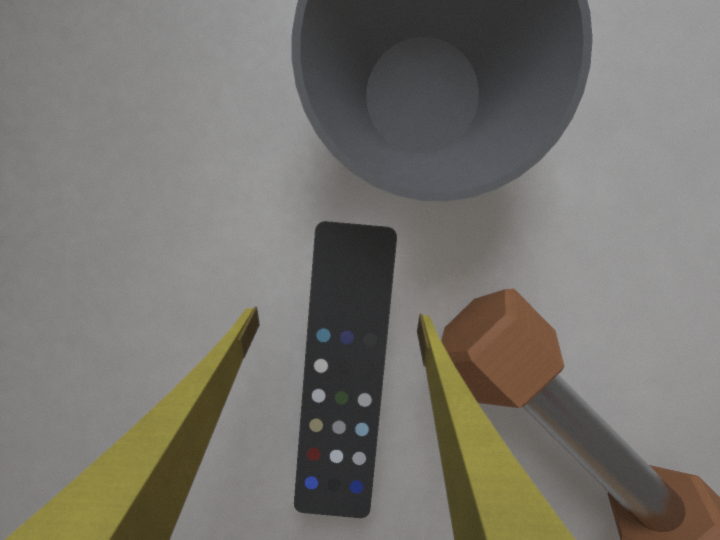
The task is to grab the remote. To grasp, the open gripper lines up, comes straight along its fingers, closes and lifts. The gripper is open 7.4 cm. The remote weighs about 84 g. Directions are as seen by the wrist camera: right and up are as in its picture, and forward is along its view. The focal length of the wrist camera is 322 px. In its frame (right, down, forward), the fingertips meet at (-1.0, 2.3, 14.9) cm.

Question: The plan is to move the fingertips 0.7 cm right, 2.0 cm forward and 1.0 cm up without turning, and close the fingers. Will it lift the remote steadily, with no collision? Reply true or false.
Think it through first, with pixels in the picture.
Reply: Open fingertips: (283, 291) and (423, 297)
Their height above the table: 0.9 cm
Way in: clear.
The fingers overlap it by 1.0 cm from their tips.
Width at the pads: 4.1 cm
Once gripped, the pads press on it head-on.
Weight: about 84 g
Center of mass: (344, 369)
The pads can hold that.
Answer: true
